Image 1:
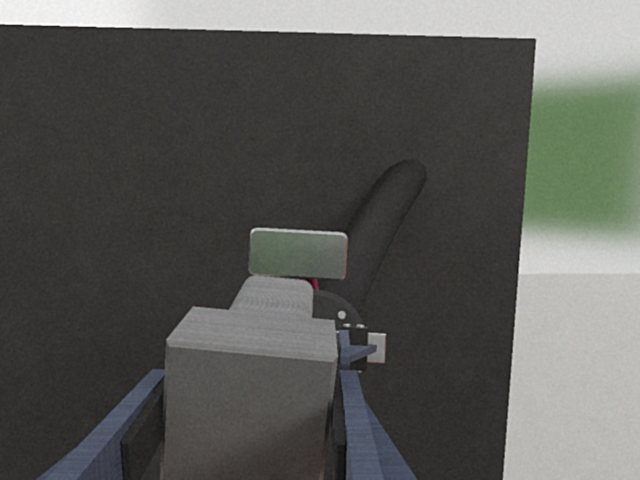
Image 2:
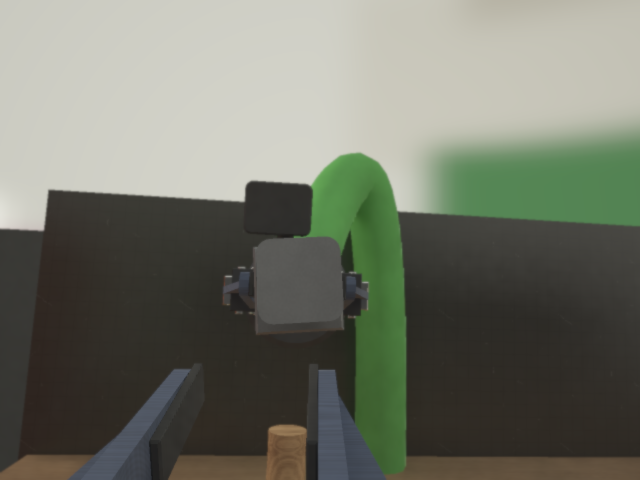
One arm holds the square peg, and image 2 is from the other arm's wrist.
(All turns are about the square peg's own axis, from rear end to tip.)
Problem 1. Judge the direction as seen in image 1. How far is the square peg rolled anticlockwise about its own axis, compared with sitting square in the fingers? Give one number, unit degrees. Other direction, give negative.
-5

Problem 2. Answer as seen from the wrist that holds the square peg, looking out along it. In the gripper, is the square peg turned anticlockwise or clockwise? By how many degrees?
clockwise, 5°

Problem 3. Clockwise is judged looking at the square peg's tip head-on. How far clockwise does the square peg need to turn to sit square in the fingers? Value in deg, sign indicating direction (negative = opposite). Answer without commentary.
5
